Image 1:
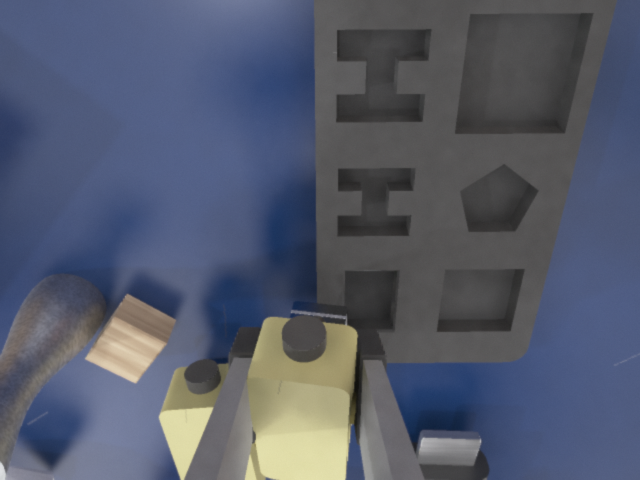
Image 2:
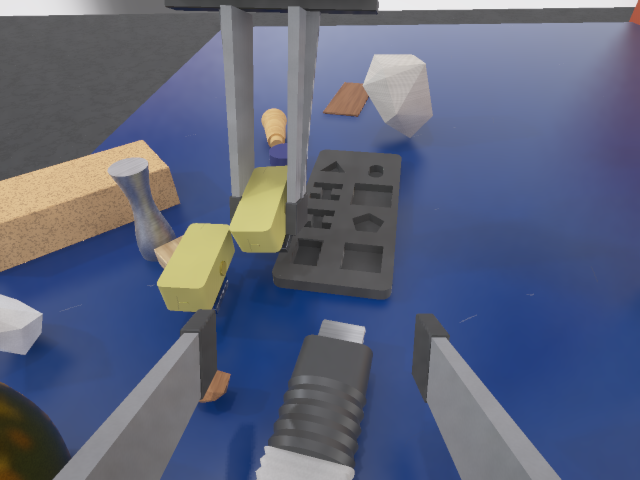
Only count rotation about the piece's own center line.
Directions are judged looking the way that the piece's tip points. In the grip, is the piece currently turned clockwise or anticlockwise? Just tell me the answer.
Anticlockwise
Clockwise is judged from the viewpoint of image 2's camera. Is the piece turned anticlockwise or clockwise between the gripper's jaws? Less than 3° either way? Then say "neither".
neither
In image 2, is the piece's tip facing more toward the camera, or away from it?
Away
